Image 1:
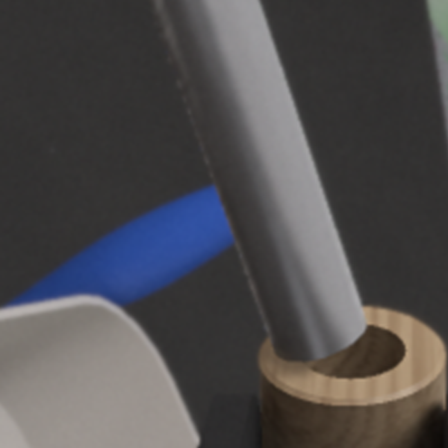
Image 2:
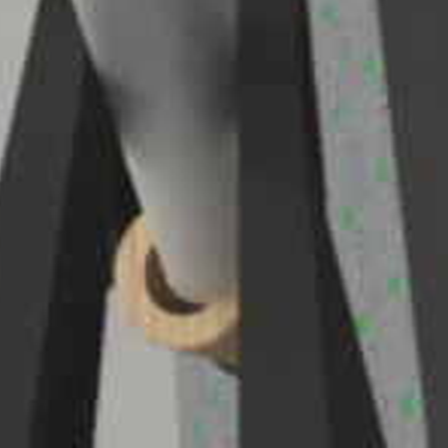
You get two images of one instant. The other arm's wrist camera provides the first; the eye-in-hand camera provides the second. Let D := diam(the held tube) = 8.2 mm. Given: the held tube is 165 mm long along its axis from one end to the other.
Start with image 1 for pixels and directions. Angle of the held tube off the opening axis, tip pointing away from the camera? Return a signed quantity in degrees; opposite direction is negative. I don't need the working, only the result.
-3
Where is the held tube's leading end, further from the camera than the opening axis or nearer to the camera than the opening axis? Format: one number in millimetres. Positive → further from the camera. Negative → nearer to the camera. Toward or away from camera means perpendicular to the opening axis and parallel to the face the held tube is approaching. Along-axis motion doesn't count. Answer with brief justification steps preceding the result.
Image 1: tip at (320, 335), opening at (352, 350)
Image 2: tip at (202, 263), opening at (183, 271)
Let g be the gap along the axis, d the offset away from image 1's camera, and s the offset to the right in image 1
s ≈ -2.7 mm
In image 1 it looks 1.3 mm out along the axis: 0.86 g + 0.51 d + 0.01 s = 1.3
In image 2 it looks -1.4 mm across the axis (down is positive): 0.9 d + 0.43 s = -1.4
Solving: g = 1.7 mm, d = -0.3 mm
So: -0.3
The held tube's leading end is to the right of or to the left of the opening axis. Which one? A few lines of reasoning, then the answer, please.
Tip at (320, 335), opening at (352, 350)
Gap along the axis ≈ 1.7 mm
Pushed straight in, it lands at (320, 352)
Its miss has a component of 31.8 px to the left
Scale that way ≈ 11.73 px/mm
Offset = 31.8 / 11.73 = 2.7 mm
So: Left
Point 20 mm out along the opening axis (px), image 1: (349, 135)
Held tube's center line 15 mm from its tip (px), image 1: (265, 179)
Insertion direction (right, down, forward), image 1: [0.00, 0.92, 0.39]
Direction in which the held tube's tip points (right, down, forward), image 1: [0.28, 0.90, 0.34]
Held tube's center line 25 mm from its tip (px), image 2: (198, 237)
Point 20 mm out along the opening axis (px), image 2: (122, 250)
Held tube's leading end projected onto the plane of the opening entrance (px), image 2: (207, 264)
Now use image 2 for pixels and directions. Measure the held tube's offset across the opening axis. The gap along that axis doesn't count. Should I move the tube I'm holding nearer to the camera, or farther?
I should move it farther.
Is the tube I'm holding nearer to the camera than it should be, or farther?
It's nearer than it should be.
